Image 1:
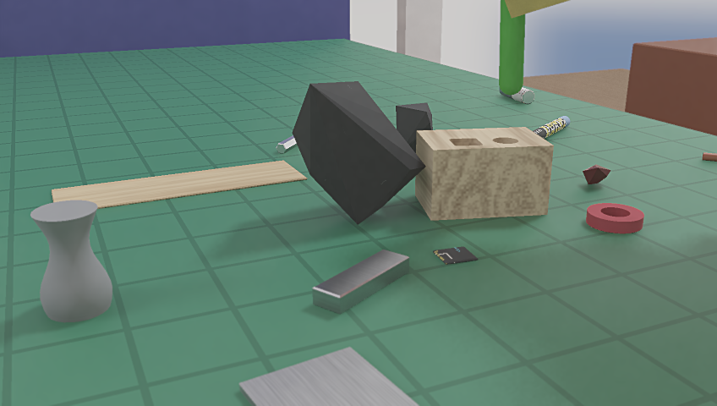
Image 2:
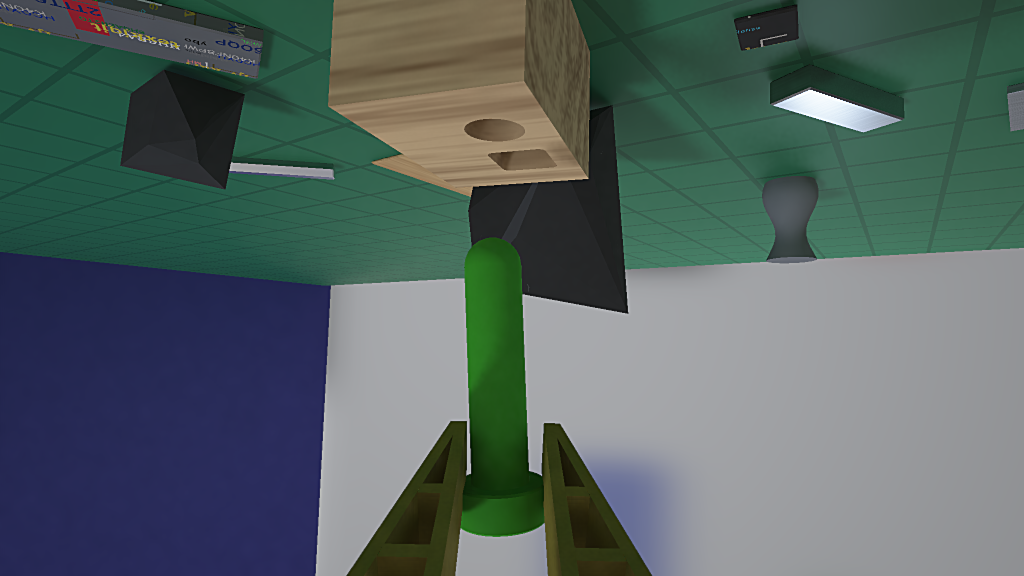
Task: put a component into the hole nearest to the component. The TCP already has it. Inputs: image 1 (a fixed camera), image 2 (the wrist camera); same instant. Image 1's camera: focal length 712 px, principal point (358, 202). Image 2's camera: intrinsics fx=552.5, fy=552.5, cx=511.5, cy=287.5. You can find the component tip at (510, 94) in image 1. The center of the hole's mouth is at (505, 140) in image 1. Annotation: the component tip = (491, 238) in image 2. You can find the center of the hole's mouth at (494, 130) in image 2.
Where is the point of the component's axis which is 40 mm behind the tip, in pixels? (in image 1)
(512, 22)

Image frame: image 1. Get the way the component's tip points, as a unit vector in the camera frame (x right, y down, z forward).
[0.06, 0.92, 0.38]

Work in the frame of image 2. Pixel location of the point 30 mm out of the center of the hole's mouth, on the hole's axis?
(491, 252)

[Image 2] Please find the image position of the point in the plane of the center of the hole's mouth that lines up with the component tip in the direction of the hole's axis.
(494, 128)

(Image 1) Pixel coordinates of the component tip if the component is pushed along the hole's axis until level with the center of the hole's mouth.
(507, 140)

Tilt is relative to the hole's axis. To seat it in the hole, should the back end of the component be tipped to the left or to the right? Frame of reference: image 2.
left

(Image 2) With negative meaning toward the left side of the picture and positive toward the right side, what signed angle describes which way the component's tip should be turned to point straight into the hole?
+4°

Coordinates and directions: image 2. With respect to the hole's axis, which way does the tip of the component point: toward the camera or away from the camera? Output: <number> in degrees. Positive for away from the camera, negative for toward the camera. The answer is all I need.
-2

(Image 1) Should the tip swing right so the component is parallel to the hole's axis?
no
